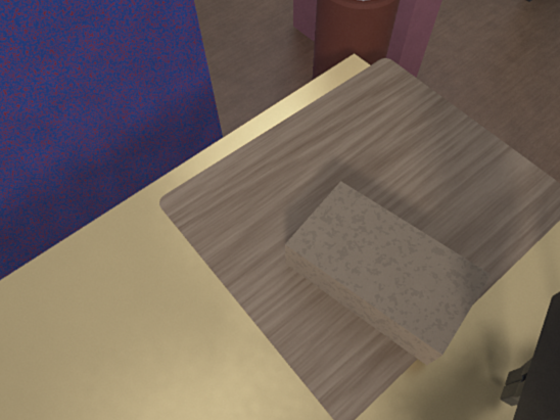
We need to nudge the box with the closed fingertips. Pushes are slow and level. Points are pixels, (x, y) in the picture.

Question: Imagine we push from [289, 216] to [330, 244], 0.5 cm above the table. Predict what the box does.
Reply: It slides along with almost no turn.
